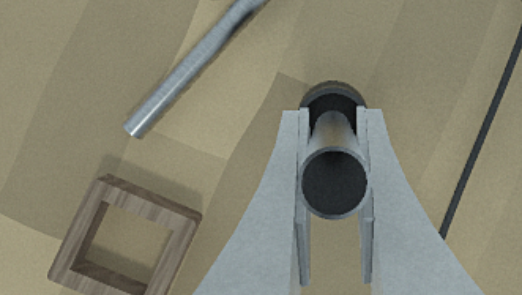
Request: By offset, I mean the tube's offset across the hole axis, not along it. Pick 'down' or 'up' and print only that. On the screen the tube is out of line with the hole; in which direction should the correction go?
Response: up
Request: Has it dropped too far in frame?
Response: Yes
